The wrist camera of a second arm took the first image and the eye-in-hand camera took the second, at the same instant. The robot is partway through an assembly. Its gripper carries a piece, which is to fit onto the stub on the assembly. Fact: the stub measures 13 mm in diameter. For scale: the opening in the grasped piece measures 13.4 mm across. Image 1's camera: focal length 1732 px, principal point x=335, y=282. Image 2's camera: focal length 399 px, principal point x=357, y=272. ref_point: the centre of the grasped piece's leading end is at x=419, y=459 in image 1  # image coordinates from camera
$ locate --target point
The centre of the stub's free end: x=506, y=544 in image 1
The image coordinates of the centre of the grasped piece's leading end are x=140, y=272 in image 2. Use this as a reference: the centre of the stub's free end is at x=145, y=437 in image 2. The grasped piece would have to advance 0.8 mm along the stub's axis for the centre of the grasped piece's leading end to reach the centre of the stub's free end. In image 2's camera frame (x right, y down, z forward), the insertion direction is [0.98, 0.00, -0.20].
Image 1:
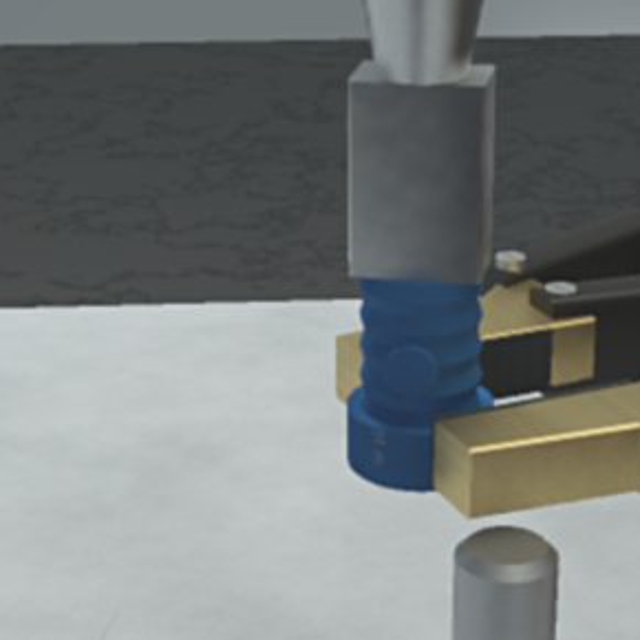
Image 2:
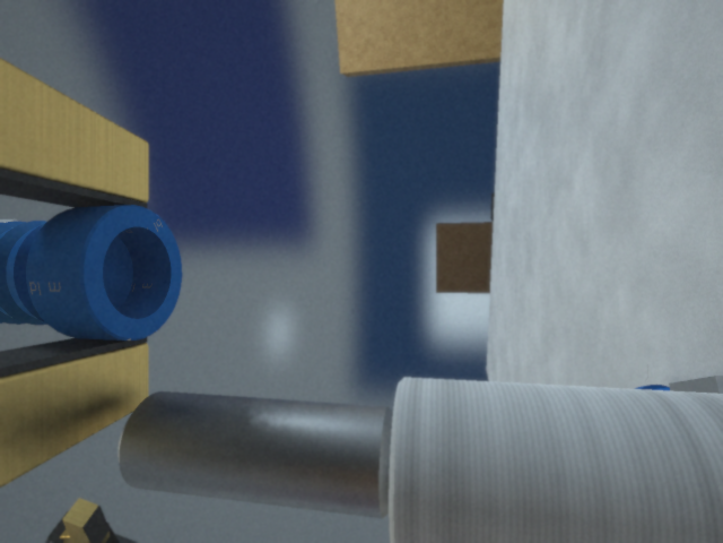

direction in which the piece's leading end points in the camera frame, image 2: [0.98, 0.00, -0.21]
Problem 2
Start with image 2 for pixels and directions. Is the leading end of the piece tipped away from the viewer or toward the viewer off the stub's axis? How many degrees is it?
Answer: toward, 1°
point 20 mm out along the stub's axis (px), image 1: x=512, y=395
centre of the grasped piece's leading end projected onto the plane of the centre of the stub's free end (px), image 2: x=145, y=272
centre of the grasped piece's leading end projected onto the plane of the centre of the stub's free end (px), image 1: x=419, y=465
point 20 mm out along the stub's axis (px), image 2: x=32, y=426
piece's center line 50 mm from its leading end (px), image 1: x=422, y=97
